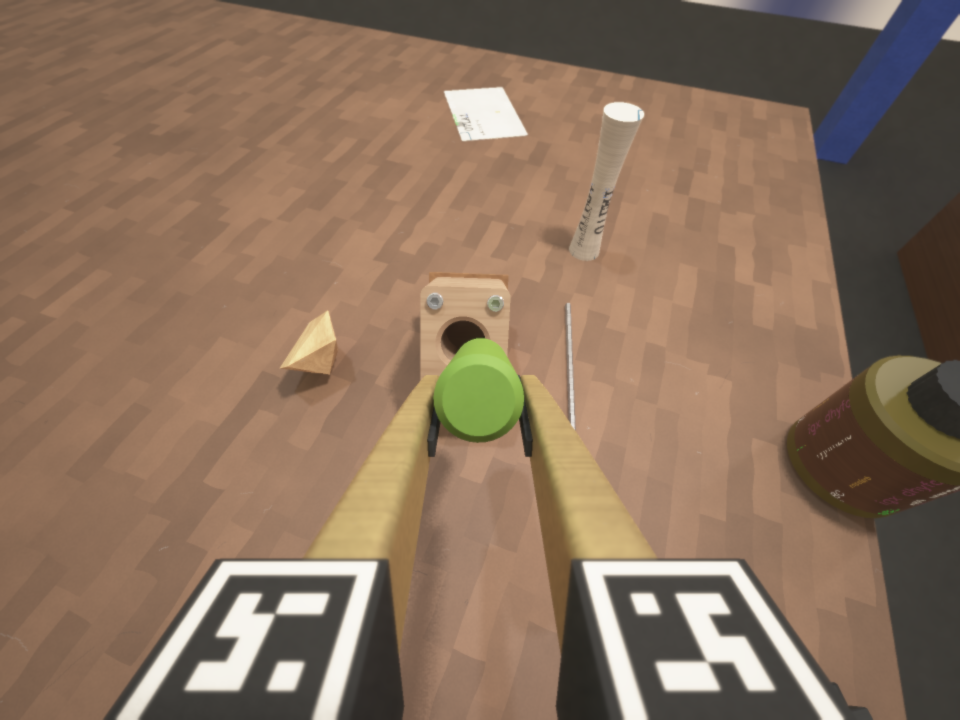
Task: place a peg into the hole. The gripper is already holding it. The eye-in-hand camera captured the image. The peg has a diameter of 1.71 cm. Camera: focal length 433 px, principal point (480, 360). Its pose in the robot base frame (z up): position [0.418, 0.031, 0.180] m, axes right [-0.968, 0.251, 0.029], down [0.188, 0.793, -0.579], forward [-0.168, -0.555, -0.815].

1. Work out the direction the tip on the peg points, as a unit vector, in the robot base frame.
[-0.20, -0.63, -0.75]
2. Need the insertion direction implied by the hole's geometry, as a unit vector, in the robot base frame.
[-0.21, -0.74, -0.63]
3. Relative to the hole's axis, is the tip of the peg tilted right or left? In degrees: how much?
Right, 0.6°
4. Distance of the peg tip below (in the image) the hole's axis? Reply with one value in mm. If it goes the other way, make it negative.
0.4
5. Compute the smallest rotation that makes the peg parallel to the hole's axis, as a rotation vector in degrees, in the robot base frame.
[-9, 2, 1]
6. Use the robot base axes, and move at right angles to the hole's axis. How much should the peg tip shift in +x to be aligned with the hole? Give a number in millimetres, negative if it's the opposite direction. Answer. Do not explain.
6.6
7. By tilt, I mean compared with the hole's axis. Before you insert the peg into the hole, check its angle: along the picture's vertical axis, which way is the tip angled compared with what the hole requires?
Down
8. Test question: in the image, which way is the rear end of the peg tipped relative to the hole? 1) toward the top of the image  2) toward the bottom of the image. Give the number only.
1
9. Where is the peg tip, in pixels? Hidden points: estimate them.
(481, 364)
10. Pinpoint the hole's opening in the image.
(463, 343)
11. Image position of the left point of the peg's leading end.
(460, 364)
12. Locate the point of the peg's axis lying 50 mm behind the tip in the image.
(479, 391)
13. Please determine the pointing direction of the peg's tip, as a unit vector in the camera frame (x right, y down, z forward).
[0.01, -0.10, 0.99]
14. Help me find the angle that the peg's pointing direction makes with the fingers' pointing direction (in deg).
16.5°
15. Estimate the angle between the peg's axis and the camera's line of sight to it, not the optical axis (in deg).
6.4°
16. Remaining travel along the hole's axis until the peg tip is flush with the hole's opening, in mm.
Unclear from nearly end-on: about 13 to 30 mm. A look from the side would settle it.
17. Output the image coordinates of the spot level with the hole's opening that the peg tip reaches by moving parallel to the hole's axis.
(480, 344)
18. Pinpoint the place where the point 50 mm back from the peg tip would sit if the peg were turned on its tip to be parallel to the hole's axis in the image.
(481, 428)
